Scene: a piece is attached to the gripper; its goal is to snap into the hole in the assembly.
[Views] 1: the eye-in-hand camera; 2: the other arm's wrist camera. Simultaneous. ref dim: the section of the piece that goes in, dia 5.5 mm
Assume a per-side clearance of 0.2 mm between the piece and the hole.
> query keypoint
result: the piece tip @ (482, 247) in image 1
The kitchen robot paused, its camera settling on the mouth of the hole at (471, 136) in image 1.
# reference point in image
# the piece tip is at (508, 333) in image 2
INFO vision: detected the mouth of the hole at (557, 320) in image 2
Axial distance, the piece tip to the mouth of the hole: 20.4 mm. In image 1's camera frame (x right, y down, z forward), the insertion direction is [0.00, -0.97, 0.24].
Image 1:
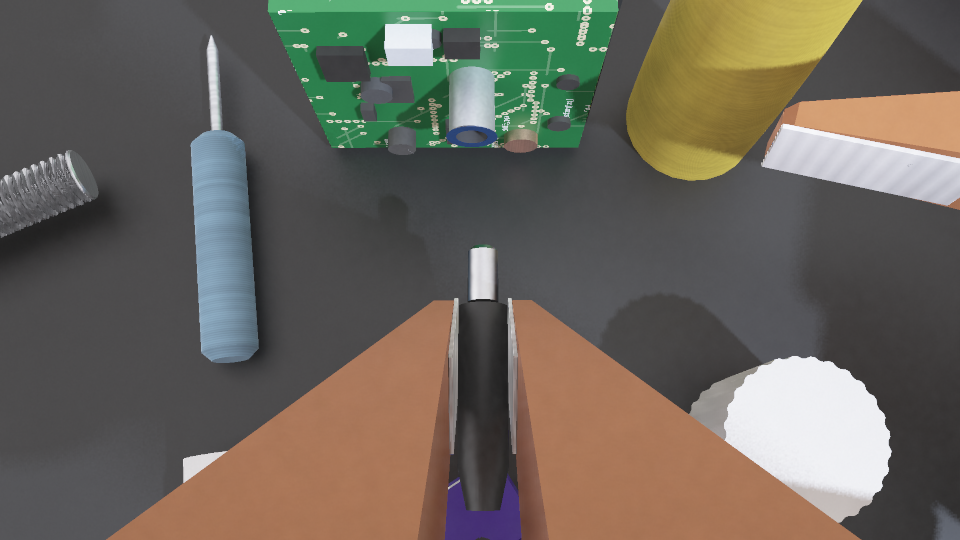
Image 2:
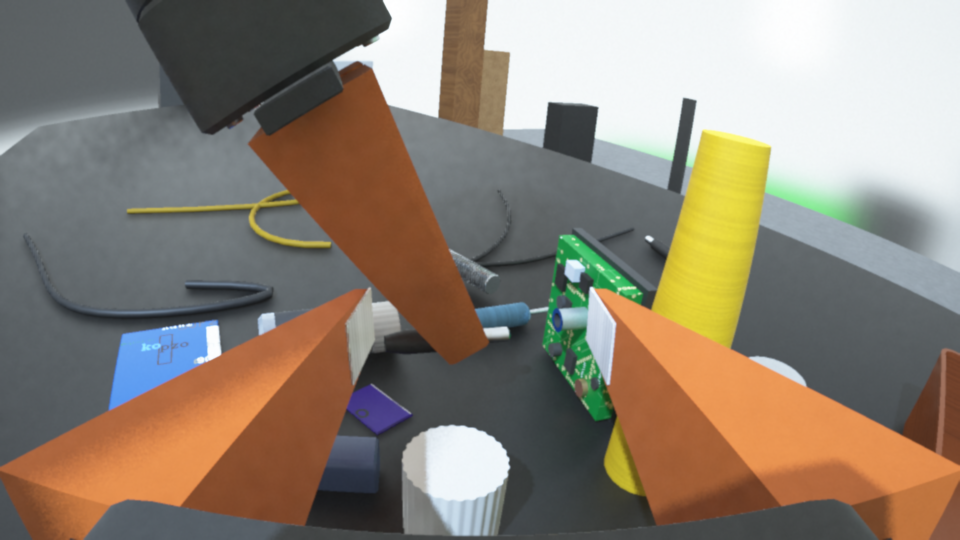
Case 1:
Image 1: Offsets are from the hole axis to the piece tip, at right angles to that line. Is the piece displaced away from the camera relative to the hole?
Yes
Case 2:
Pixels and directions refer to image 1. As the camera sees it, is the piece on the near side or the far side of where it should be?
the far side
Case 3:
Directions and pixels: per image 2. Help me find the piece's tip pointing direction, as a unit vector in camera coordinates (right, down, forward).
[0.96, -0.04, 0.28]
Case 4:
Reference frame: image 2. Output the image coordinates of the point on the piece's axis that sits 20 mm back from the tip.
(456, 338)
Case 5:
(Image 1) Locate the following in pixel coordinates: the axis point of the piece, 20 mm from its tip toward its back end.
(483, 356)
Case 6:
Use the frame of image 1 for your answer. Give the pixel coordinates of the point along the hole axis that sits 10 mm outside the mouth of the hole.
(471, 187)
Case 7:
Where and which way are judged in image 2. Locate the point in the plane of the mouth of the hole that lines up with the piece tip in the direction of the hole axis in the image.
(558, 329)
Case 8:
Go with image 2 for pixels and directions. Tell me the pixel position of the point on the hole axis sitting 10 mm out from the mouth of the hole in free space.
(533, 322)
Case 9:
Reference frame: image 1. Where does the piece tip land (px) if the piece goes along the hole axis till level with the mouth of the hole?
(482, 143)
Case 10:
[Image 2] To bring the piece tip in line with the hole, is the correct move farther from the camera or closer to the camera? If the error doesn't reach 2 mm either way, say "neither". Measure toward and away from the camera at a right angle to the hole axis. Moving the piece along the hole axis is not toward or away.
neither
